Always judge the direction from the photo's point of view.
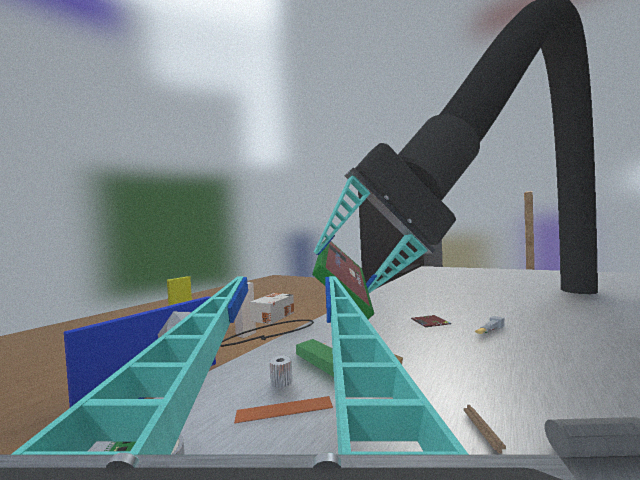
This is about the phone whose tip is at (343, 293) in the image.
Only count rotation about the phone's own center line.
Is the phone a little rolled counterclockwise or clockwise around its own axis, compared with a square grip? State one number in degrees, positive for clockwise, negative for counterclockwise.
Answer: -2.2
